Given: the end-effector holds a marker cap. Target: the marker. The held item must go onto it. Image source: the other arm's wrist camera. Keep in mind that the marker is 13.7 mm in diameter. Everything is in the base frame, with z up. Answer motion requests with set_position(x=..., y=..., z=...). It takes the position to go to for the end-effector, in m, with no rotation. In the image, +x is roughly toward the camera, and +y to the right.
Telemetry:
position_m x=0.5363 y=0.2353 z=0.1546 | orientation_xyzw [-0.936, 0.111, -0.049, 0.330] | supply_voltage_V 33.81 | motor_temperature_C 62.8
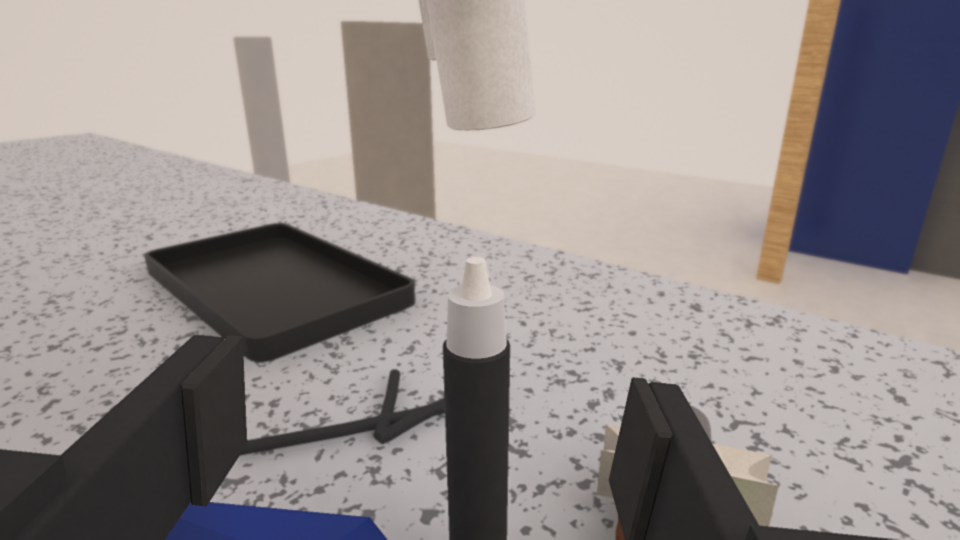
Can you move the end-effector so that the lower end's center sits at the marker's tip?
set_position(x=0.5331, y=0.2325, z=0.1250)

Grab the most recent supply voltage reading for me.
33.81 V
